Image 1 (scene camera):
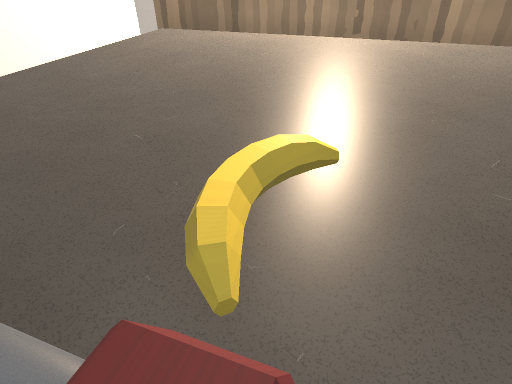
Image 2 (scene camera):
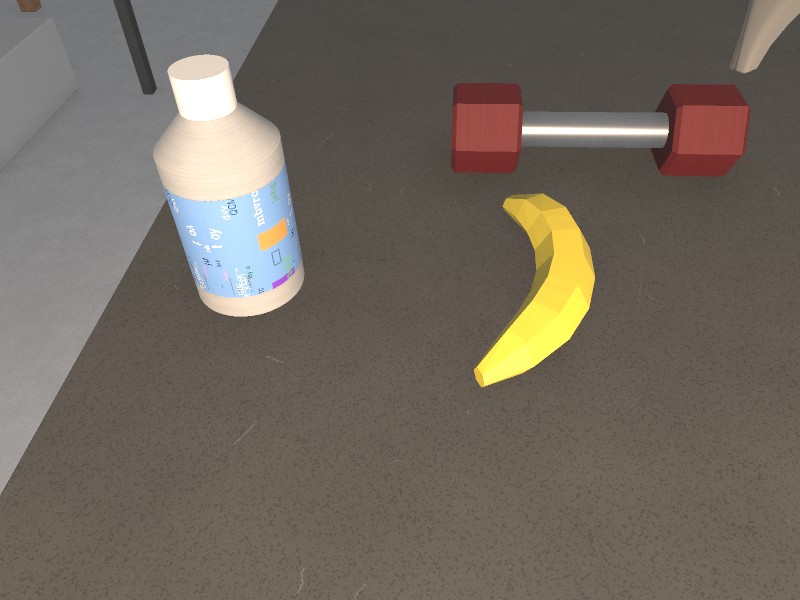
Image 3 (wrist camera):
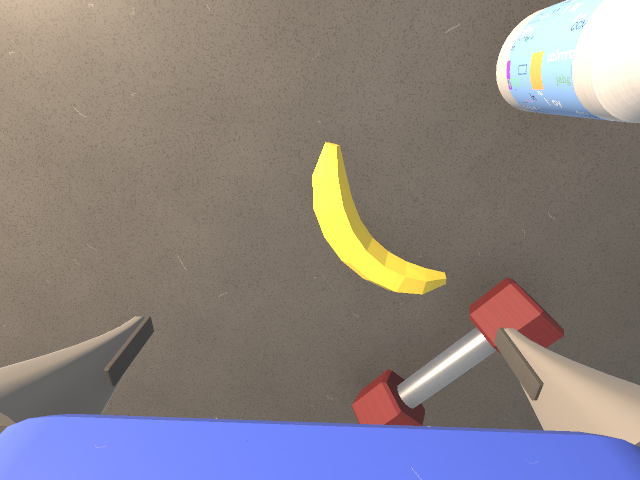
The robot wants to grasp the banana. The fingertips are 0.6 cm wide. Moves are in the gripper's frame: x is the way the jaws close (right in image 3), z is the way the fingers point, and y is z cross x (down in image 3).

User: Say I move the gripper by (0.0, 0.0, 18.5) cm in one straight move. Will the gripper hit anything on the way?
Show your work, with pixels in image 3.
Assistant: Path of the gripper's tip: (323, 328) to (326, 182)
Height above the table: 17.7 cm to -0.8 cm
After 17.8 cm, a finger hits the table at (395, 190).
Answer: Yes.

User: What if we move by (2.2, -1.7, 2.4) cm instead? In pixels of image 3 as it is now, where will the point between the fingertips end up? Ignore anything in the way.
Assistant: (385, 250)

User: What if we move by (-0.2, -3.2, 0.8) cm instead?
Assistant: (318, 226)

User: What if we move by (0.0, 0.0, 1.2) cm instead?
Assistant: (323, 305)

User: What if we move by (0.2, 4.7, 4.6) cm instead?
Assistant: (325, 344)

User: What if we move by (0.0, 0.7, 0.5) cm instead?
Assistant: (322, 335)

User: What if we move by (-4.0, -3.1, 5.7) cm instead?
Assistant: (235, 184)

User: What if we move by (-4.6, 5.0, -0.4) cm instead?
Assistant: (197, 439)

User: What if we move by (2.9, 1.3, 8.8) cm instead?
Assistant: (374, 249)
